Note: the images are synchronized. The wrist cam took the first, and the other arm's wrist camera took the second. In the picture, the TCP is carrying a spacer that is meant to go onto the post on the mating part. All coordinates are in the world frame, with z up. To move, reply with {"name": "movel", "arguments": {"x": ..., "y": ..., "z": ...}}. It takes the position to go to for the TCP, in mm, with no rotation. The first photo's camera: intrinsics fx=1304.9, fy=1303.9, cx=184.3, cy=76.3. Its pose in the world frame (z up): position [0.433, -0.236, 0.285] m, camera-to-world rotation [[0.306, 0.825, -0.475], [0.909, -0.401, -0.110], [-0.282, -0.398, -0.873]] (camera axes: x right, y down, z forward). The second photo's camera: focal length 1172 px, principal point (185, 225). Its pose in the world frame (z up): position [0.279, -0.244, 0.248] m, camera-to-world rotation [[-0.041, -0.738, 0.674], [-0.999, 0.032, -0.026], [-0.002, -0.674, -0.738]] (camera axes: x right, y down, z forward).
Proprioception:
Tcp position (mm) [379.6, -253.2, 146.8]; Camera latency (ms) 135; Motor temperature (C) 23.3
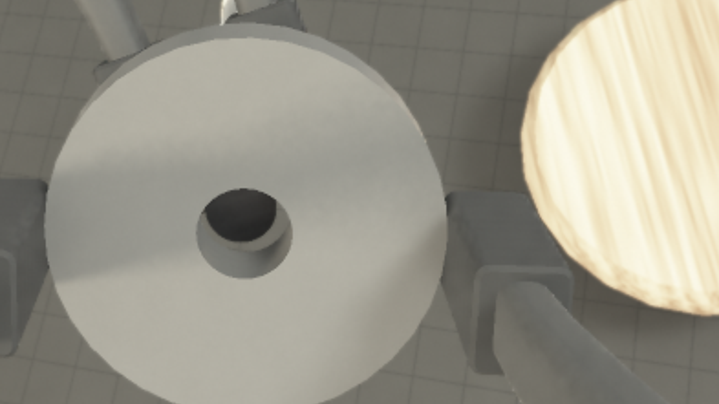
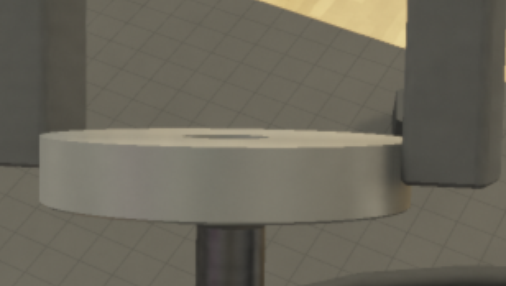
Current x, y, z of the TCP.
[379.6, -253.2, 146.8]

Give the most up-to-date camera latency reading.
135 ms
